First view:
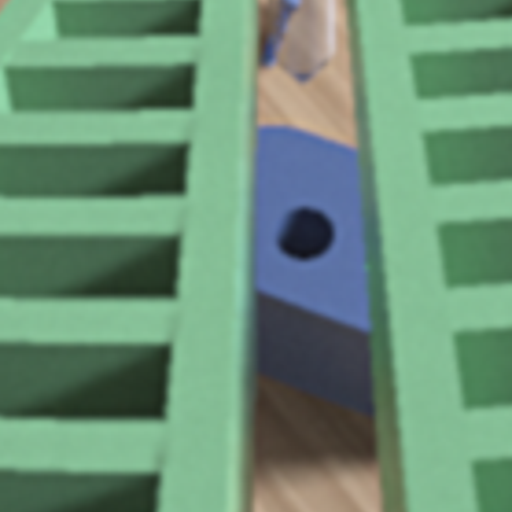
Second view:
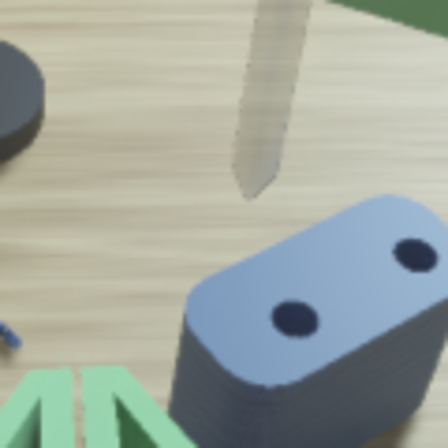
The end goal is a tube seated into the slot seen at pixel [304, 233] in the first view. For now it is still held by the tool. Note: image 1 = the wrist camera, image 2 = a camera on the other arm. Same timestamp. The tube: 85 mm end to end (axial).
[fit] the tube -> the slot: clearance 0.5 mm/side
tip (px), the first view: (304, 77)
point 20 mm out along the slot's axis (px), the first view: (302, 176)
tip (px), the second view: (248, 196)
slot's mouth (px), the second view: (295, 319)
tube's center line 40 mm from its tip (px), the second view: (280, 24)
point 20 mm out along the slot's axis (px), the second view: (313, 248)
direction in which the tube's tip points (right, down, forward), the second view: [0.00, 0.65, 0.76]
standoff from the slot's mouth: 24.7 mm
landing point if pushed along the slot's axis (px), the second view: (231, 285)
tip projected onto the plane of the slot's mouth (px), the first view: (306, 155)
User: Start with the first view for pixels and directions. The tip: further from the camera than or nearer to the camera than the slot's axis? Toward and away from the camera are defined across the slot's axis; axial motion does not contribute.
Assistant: further
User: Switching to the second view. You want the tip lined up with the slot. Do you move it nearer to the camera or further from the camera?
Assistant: nearer
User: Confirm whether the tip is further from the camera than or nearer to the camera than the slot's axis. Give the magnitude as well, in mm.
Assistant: further, 4.8 mm
